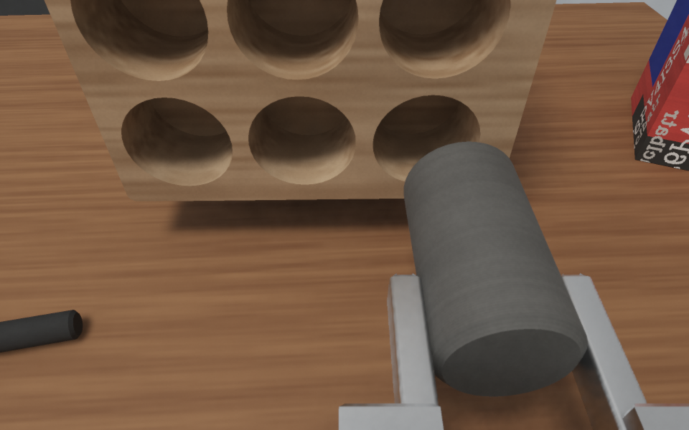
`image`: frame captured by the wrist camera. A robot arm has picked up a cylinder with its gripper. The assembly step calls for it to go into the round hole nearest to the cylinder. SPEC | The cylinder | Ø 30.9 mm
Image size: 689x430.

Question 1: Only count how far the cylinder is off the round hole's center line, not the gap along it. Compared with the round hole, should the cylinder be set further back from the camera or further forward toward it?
Further forward
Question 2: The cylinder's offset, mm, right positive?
5.7 mm
